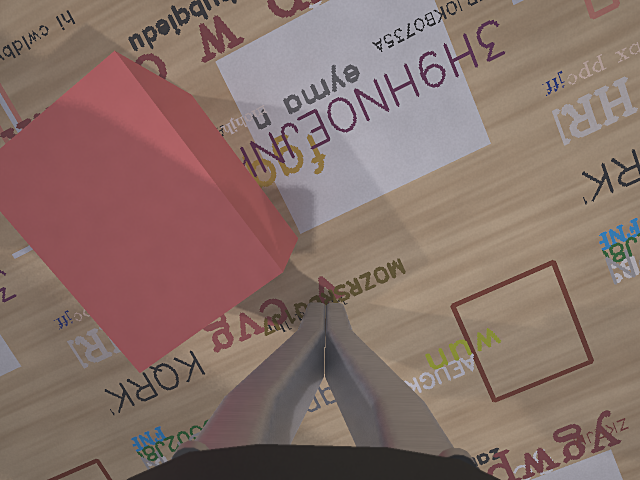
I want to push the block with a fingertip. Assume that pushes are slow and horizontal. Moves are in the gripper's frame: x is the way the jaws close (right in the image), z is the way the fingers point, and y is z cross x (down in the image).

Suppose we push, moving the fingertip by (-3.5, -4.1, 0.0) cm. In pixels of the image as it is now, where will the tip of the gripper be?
(231, 219)

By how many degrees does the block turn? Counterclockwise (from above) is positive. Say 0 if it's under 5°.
9
